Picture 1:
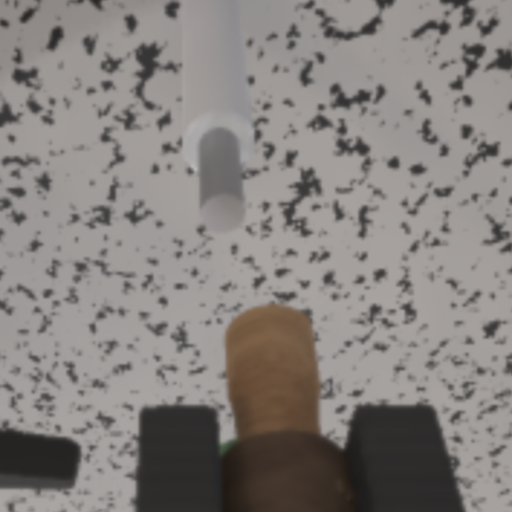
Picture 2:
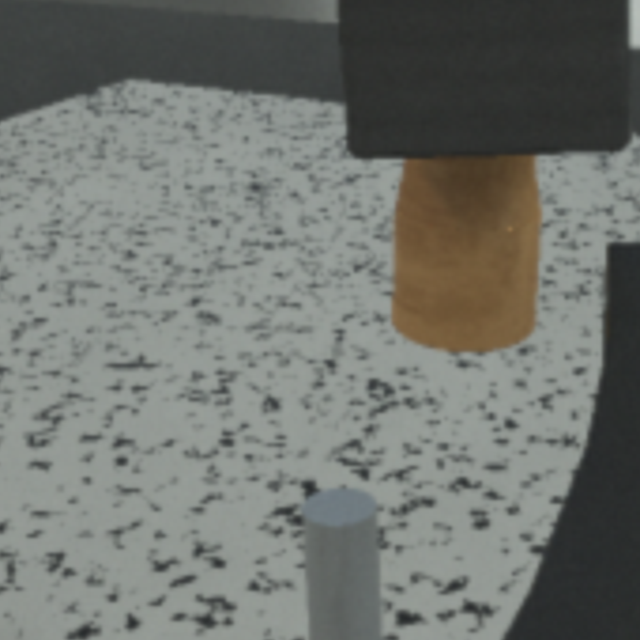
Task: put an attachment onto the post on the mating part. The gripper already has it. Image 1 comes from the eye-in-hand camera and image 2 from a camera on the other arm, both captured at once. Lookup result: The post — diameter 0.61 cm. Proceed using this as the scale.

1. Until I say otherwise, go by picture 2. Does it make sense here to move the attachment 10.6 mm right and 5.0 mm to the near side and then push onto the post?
No. That move goes the wrong way. Swing the attachment's back end 3.2° left, pivoting on its leading end. Shift the attachment 10.6 mm left and 5.0 mm to the near side. Then push it straight on.
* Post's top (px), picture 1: (222, 214)
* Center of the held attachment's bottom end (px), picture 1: (268, 334)
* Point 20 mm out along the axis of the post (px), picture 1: (228, 311)
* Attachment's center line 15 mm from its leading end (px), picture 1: (276, 422)
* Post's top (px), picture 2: (339, 506)
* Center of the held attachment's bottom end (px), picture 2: (463, 324)
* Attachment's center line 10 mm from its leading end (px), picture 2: (468, 207)
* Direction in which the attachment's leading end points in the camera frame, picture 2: [-0.04, 0.95, 0.31]
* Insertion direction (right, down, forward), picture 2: [0.02, 0.95, 0.31]
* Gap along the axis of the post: 13.2 mm
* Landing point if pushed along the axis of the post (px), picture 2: (466, 470)
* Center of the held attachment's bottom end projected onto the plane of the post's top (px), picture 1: (261, 272)
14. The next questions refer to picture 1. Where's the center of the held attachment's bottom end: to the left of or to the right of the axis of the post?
Right
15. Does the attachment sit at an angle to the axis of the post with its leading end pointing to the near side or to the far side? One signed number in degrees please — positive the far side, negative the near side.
-3.2
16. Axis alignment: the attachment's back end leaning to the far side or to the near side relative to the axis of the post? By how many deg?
3.2° to the far side
